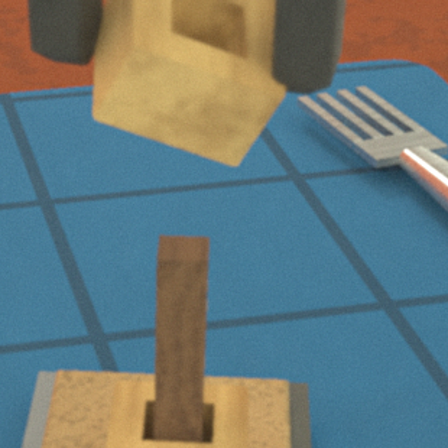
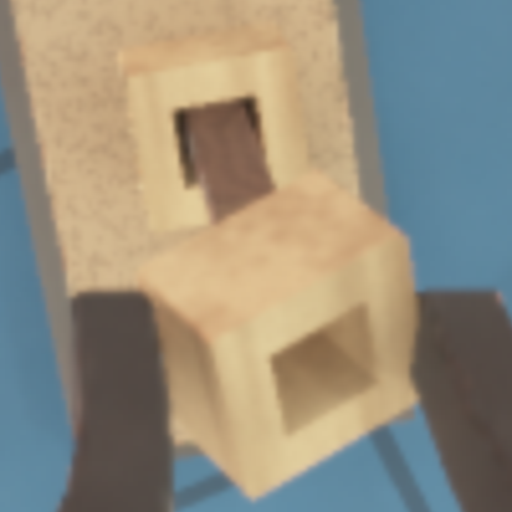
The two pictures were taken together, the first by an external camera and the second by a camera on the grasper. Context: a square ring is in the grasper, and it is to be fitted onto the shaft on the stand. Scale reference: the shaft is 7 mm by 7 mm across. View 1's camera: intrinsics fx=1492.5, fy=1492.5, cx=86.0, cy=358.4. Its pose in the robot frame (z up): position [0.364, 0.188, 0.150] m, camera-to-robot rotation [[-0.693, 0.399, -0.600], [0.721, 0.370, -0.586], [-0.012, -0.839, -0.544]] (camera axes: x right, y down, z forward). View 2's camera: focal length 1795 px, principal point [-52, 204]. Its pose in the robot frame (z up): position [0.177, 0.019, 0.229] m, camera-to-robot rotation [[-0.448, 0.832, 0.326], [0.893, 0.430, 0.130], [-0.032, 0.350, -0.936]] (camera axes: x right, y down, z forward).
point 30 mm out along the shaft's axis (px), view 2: [292, 350]
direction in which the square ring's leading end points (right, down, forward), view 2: [-0.43, -0.46, 0.77]
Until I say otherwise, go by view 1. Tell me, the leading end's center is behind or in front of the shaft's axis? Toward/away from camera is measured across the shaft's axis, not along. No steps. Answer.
behind
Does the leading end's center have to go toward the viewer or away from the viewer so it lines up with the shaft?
toward
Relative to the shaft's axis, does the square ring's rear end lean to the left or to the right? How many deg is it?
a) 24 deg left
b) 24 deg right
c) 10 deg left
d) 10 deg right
b
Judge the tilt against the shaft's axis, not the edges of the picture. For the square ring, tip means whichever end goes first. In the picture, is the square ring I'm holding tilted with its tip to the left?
Yes
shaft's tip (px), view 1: [183, 248]
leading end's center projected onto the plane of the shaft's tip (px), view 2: [219, 215]
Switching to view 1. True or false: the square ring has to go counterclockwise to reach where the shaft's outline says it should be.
False.
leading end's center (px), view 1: [165, 92]
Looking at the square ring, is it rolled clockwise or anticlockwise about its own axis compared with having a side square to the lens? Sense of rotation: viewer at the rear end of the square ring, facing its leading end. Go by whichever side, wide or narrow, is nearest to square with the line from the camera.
anticlockwise
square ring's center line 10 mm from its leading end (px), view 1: [199, 36]
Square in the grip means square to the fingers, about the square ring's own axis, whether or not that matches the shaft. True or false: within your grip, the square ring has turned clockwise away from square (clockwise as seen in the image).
False
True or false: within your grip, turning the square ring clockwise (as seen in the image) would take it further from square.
False
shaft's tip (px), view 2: [250, 229]
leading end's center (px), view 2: [244, 297]
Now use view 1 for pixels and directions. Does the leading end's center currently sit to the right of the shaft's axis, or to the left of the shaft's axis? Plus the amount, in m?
left, 0.0028 m
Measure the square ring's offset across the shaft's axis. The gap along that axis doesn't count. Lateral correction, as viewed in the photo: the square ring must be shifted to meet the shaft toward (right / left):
Right
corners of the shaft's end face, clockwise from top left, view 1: [159, 235], [209, 236], [208, 261], [156, 259]
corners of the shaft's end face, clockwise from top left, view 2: [212, 204], [278, 193], [288, 253], [222, 265]
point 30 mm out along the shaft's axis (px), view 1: [189, 37]
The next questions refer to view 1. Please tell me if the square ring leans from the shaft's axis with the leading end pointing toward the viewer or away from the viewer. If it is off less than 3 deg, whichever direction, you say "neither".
away
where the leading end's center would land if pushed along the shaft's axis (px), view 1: [162, 239]
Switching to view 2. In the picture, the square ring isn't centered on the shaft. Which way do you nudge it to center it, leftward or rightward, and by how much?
Rightward, 2.6 mm
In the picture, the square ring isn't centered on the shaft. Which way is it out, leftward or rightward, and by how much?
Leftward, 2.6 mm
